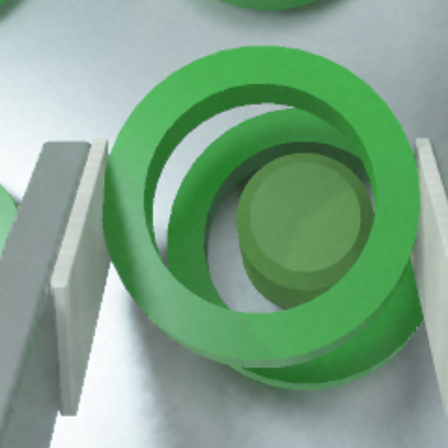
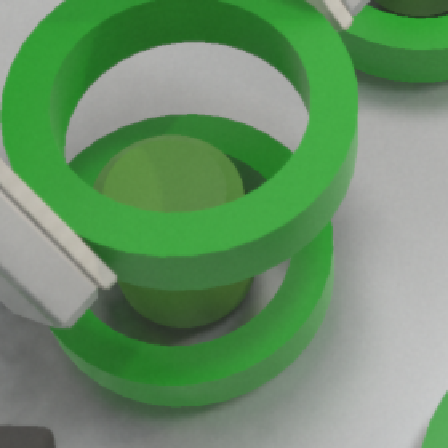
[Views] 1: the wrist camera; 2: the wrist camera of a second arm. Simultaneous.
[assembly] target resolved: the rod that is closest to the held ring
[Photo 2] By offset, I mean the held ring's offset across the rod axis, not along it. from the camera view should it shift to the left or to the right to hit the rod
to the left
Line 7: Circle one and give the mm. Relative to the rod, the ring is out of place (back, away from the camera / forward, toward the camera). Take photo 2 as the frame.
Back, away from the camera, 3.4 mm
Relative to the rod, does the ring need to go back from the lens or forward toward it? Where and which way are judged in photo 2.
Forward toward the lens, 3.4 mm.
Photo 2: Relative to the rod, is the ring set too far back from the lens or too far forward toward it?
Too far back from the lens, 3.4 mm.
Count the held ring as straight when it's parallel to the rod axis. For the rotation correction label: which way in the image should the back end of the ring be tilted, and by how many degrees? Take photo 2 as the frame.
Left, 2°
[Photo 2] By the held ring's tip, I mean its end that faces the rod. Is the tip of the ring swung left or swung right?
It's swung left.
